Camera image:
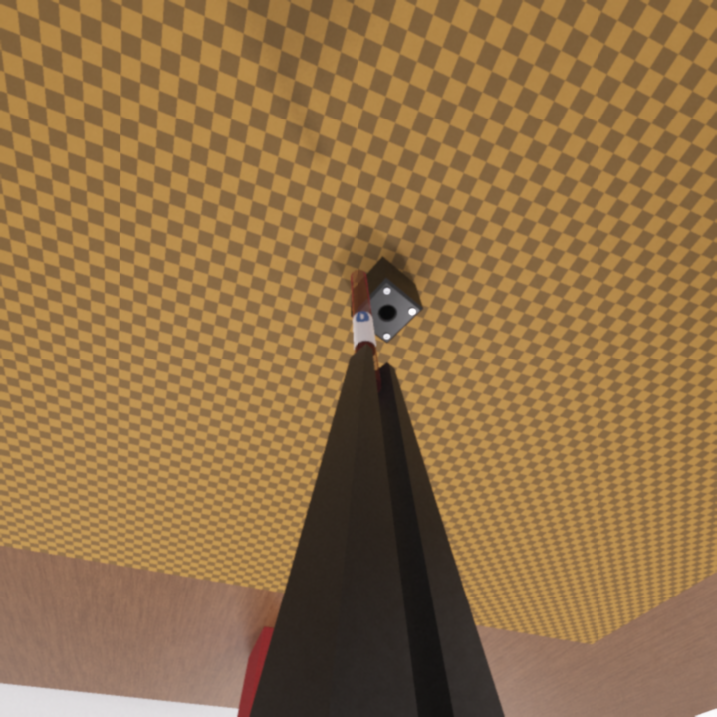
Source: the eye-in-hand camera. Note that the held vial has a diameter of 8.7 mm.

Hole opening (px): x=387, y=313
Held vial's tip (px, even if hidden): x=358, y=276
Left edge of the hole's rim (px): x=379, y=313
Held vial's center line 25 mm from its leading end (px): x=360, y=298
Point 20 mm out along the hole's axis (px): x=389, y=327
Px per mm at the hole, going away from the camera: 1.3
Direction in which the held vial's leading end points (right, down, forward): [-0.04, -0.59, 0.80]
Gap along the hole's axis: 36.0 mm
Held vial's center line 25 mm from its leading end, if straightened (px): x=358, y=296
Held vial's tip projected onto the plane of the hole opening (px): x=358, y=254

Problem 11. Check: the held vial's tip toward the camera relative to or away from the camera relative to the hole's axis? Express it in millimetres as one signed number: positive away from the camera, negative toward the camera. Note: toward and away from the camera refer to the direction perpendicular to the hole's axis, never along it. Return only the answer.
-41.9

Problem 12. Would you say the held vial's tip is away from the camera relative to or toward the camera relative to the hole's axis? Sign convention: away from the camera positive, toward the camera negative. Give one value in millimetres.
-41.9

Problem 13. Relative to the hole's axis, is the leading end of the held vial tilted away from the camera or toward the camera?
Toward

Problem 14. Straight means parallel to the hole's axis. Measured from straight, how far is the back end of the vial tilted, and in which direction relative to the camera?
3°, away from the camera

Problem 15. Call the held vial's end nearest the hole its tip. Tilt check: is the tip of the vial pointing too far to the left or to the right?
left

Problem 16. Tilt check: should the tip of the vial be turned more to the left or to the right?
right
